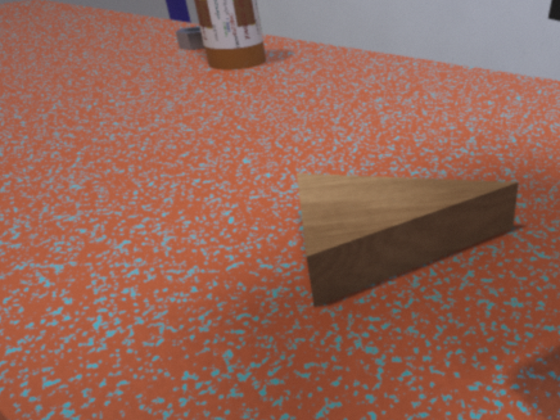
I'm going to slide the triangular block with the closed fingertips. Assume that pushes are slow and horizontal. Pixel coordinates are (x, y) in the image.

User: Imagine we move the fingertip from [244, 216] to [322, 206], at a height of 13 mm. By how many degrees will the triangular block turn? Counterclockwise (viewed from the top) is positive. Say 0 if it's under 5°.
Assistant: -13
